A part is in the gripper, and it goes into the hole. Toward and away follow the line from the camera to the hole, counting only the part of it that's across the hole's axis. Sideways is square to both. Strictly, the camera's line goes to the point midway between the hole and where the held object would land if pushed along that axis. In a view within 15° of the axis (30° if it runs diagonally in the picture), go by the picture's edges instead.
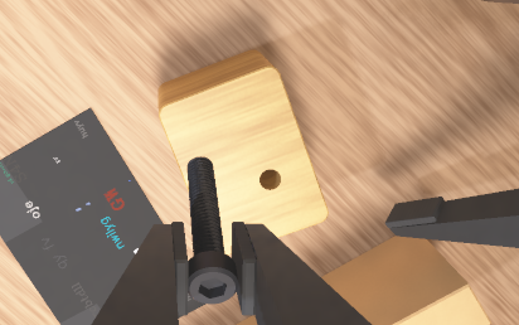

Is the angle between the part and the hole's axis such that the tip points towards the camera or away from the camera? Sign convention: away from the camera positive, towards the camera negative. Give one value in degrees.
-18
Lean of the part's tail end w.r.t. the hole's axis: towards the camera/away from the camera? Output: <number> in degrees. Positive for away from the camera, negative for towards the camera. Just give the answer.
18
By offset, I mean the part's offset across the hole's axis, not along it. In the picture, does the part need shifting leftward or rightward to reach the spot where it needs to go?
It needs shifting rightward.
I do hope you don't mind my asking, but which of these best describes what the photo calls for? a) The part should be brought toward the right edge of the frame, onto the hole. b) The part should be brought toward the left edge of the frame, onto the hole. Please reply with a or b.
a
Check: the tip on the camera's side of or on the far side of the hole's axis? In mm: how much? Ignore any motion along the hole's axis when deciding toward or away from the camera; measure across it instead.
Camera's side, 29.5 mm
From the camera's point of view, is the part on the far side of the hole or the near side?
The near side
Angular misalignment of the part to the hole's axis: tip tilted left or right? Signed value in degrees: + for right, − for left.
7
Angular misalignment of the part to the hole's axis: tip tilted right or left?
Right
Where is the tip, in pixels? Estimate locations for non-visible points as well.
(200, 166)
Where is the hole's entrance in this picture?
(270, 179)
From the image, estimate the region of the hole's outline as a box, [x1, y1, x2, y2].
[259, 169, 281, 189]
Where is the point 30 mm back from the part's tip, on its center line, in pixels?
(210, 266)
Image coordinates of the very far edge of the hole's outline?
(273, 189)
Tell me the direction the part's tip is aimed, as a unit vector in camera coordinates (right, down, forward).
[0.02, -0.53, 0.85]
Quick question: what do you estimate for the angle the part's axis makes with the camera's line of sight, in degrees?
38 deg
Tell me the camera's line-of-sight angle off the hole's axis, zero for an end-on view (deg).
22 deg
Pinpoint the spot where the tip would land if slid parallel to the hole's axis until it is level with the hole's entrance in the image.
(187, 110)
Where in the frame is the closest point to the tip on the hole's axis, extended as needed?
(310, 257)
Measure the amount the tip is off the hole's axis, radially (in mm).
33.3 mm
